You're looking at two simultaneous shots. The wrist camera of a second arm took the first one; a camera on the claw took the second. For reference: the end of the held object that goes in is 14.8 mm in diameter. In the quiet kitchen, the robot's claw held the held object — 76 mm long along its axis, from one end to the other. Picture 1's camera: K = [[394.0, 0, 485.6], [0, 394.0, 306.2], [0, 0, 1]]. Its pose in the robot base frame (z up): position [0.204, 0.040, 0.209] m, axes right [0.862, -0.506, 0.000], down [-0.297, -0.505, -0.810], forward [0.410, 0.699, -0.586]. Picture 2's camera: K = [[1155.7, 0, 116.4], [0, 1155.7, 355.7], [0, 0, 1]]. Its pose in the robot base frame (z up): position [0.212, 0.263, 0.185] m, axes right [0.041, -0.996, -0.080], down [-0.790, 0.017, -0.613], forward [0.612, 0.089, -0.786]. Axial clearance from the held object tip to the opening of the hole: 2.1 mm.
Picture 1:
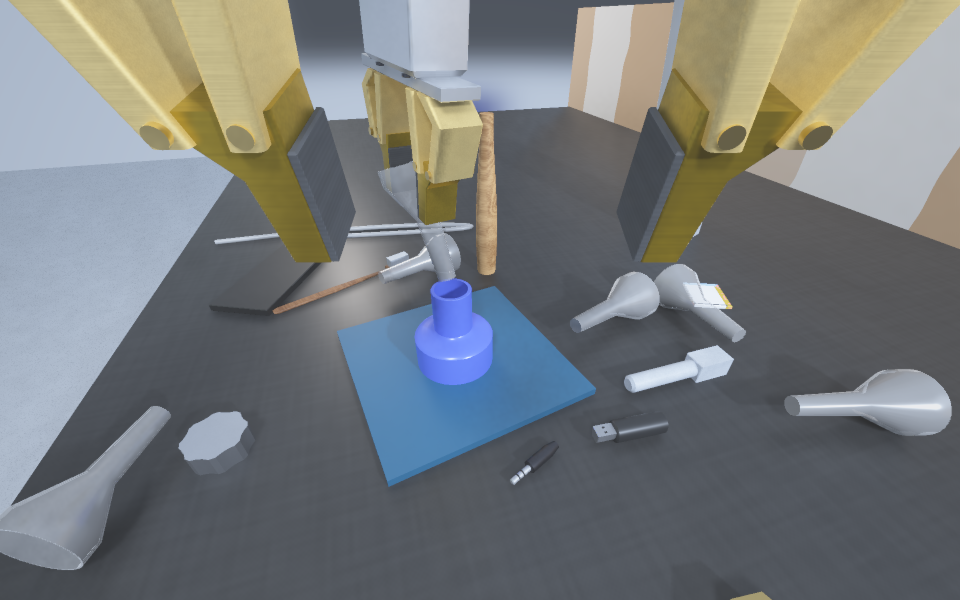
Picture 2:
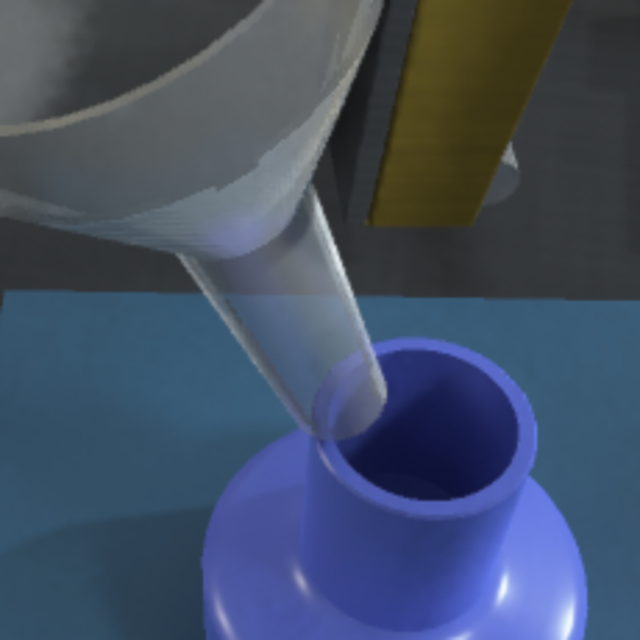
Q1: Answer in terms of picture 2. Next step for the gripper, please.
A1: Swing the held object's upper end 16 degrees right and 11 degrees to the far side, pivoting on its tip. Shift the held object 11 mm right. Then guide it straight in.
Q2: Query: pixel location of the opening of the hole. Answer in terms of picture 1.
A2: (451, 288)
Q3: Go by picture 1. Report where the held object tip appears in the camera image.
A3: (447, 278)
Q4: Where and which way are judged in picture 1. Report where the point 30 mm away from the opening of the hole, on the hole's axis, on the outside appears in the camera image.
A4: (448, 247)
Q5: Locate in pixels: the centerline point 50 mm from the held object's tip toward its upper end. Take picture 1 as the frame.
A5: (423, 205)
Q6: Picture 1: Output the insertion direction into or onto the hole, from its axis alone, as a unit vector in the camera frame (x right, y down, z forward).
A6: [0.00, 0.81, 0.59]
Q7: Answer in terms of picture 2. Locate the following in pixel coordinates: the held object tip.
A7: (337, 396)
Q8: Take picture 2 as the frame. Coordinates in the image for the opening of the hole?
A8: (423, 421)
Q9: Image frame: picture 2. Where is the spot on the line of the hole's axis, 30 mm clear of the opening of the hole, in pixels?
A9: (460, 253)
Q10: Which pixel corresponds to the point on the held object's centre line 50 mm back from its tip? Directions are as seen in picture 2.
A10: (203, 142)
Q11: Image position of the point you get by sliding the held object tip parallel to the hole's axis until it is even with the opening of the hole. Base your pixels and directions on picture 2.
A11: (336, 406)
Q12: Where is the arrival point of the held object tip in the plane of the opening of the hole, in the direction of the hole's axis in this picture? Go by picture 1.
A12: (447, 280)
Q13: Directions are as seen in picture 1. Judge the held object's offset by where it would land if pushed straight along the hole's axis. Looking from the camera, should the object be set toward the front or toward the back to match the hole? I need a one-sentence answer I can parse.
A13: It should be set toward the front.
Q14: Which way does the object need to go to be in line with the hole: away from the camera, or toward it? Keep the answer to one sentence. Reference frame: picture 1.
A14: It needs to go toward the camera.
